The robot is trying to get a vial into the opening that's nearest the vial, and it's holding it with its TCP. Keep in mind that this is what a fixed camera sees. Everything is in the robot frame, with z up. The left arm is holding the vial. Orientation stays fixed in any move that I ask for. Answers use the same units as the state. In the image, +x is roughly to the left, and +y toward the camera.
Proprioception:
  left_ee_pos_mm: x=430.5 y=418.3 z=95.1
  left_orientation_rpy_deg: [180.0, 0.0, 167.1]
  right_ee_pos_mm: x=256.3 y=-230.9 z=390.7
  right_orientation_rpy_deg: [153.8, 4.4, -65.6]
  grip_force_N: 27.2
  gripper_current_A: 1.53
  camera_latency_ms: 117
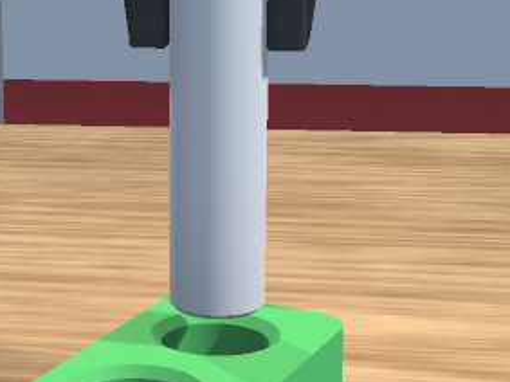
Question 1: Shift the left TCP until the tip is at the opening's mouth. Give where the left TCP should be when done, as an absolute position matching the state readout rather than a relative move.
x=430.6 y=417.4 z=89.1
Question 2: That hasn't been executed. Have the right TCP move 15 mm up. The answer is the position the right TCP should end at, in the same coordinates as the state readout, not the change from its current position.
x=256.3 y=-230.9 z=405.7
